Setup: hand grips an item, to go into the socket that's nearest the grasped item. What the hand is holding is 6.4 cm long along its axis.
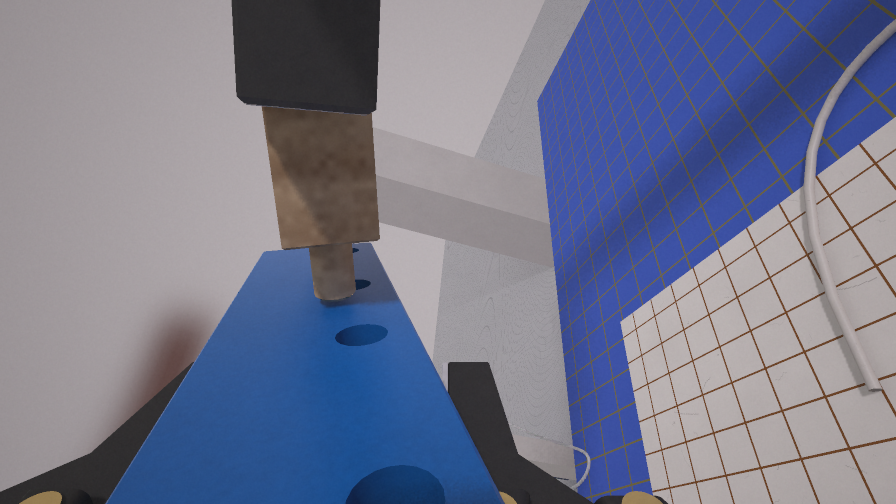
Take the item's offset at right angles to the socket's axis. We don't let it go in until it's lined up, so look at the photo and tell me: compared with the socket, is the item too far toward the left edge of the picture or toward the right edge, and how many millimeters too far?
Toward the left edge, 3.6 mm

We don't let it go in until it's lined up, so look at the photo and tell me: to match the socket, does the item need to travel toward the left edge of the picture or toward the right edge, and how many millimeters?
Toward the right edge, 3.6 mm

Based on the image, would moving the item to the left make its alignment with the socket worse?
Yes

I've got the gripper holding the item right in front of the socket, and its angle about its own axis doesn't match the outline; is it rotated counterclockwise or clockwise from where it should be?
It's rotated 2° counterclockwise from where it should be.

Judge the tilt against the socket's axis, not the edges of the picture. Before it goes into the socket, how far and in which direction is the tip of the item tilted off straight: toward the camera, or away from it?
5° away from the camera

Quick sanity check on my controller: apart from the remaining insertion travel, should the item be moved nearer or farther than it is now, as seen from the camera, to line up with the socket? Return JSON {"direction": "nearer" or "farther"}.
{"direction": "farther"}
